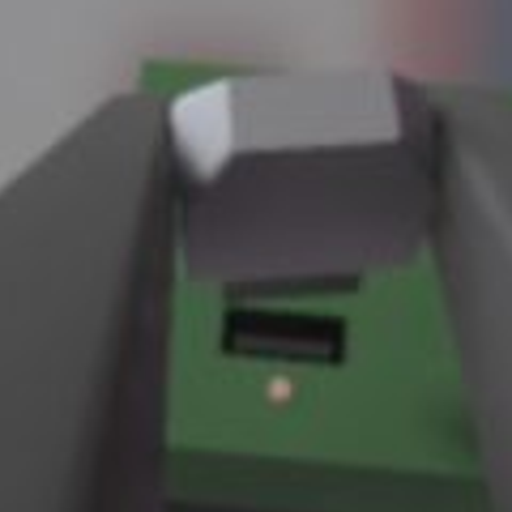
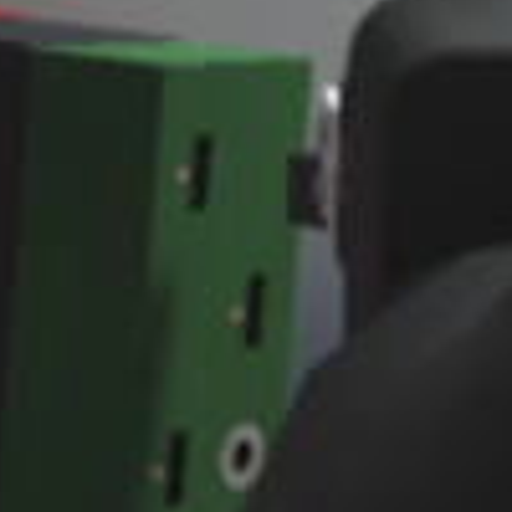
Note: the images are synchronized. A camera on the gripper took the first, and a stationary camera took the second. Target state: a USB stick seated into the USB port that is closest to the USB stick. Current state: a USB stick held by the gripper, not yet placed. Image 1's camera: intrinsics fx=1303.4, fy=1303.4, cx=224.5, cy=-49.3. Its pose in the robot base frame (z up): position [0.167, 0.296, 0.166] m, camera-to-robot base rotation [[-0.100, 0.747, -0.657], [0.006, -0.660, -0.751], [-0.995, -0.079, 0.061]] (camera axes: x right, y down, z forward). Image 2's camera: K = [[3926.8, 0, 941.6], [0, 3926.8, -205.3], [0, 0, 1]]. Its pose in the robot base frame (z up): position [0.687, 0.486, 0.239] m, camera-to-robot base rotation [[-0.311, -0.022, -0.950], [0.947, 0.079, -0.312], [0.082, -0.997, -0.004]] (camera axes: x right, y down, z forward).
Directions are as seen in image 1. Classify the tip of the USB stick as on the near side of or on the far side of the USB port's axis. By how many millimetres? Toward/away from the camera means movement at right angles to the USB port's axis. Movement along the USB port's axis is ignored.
1 mm to the near side

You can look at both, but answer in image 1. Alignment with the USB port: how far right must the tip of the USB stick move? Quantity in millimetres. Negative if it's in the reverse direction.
0

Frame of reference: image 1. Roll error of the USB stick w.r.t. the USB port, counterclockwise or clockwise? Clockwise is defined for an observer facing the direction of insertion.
Counterclockwise

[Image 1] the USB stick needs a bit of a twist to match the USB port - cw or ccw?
cw
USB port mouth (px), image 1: (284, 335)
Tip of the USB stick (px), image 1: (287, 274)
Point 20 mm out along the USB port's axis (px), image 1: (291, 264)
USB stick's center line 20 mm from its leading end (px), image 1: (300, 184)
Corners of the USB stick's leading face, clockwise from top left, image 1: (216, 253), (352, 244), (359, 294), (219, 304)
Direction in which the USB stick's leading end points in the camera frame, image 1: [-0.01, 0.54, 0.84]
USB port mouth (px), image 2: (200, 172)
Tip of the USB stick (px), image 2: (294, 185)
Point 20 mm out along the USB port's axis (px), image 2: (300, 187)
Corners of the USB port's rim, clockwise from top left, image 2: (193, 135), (212, 133), (206, 209), (187, 211)
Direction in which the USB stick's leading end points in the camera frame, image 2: [-0.89, -0.09, 0.45]
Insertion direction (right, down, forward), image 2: [-0.89, -0.08, 0.44]
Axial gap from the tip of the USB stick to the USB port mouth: 19 mm
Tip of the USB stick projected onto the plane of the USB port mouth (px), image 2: (198, 171)
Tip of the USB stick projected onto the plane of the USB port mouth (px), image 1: (280, 341)
